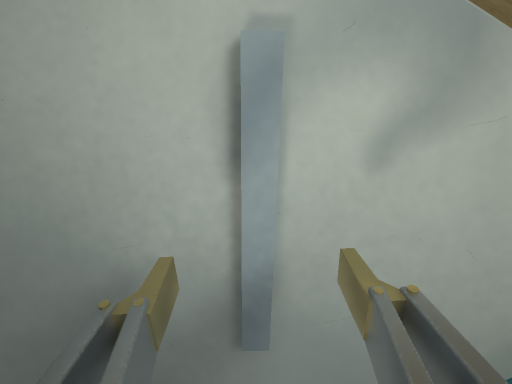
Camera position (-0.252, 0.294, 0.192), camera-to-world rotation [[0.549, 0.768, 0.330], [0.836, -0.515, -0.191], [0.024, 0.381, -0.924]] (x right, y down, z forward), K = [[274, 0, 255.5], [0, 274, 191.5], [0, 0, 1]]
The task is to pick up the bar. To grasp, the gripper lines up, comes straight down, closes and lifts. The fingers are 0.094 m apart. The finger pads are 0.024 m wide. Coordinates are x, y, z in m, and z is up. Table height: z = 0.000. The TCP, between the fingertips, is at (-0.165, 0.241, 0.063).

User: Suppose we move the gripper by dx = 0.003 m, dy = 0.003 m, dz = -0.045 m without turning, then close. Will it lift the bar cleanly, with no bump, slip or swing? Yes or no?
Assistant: No
